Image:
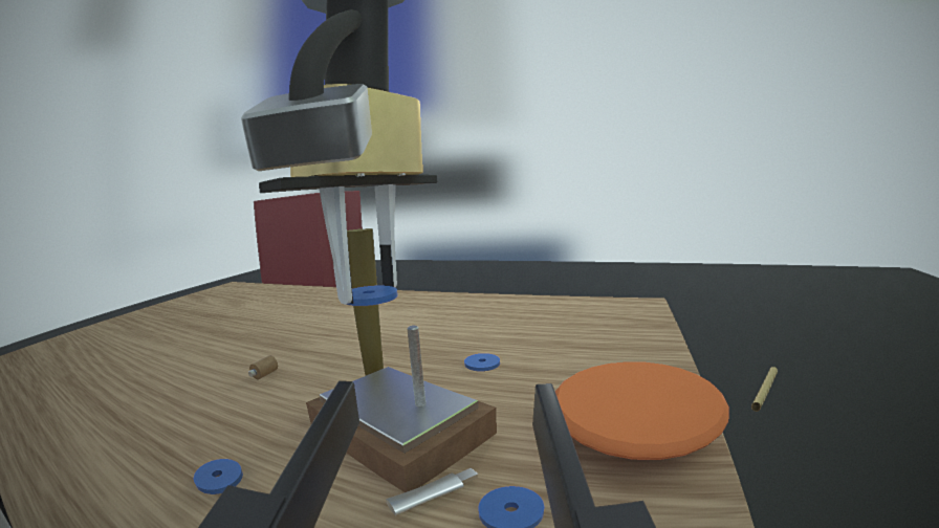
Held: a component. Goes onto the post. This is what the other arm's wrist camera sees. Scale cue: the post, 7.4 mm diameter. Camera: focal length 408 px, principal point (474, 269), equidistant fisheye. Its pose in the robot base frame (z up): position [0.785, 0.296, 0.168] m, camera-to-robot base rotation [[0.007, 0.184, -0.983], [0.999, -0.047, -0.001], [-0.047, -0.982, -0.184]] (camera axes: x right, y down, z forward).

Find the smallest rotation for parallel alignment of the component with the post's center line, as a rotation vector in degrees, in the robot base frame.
[0, 0, 0]
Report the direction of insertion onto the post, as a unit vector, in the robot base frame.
[0.00, 0.00, -1.00]
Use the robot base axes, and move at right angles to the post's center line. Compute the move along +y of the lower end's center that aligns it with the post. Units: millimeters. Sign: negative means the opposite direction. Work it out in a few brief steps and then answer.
Move right ≈ 25.5 mm, along [-0.22, 0.98, 0.00]
Move to the far side ≈ -4.8 mm, along [-0.98, -0.22, 0.00]
y: 25.5 × 0.98 + -4.8 × -0.22 = 26.0 mm
=> 26.0
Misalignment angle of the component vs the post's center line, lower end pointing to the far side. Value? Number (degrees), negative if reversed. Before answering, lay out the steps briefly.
If it were straight, the component would be seen about 76° from end-on
It's seen about 76° from end-on
Its back end leans 76 - 76 = 0°
=> 0
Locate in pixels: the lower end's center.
(369, 298)
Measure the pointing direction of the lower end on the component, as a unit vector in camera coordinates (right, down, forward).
[0.05, 0.98, 0.18]
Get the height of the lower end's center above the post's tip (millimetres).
20.0 mm
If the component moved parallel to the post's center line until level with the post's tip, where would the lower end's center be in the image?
(373, 328)
